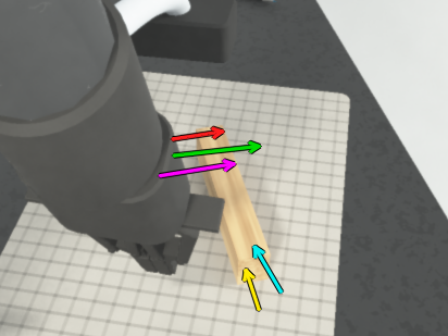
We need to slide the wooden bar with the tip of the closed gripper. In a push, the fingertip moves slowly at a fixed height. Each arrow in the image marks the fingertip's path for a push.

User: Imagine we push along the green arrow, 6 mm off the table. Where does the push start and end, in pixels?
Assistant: From (174, 155) to (259, 146)

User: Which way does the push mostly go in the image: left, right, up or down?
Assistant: right

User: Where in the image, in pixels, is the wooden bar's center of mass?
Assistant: (229, 198)

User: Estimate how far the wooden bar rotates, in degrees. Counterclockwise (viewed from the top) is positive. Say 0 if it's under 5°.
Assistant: -40
